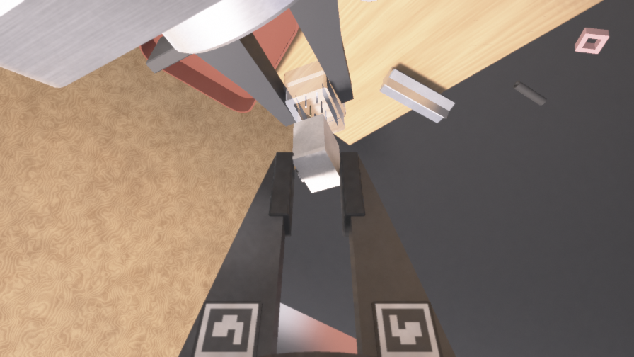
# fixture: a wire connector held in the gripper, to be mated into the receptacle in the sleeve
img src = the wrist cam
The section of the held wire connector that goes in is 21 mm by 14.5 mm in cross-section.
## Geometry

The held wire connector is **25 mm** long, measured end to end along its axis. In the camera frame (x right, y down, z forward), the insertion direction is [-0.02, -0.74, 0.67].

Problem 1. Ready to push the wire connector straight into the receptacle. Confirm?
Yes. It's lined up and straight, so push it straight in.
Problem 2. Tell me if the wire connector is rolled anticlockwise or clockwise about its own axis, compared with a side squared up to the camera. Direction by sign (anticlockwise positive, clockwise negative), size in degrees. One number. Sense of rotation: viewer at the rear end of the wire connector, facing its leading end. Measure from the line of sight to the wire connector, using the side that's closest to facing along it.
20.6
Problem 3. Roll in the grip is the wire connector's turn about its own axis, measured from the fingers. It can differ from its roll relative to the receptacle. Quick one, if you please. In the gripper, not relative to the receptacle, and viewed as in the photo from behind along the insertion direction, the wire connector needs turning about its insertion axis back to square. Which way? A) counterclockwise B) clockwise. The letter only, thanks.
B
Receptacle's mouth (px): (316, 115)
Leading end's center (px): (316, 134)
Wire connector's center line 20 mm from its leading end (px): (317, 164)
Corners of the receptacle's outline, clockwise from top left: (293, 104), (322, 94), (337, 126), (310, 135)
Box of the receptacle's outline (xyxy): [293, 94, 337, 135]
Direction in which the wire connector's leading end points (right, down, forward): [-0.02, -0.73, 0.68]
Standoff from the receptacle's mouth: 13.8 mm
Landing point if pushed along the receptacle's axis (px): (316, 116)
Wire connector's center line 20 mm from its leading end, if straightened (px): (318, 164)
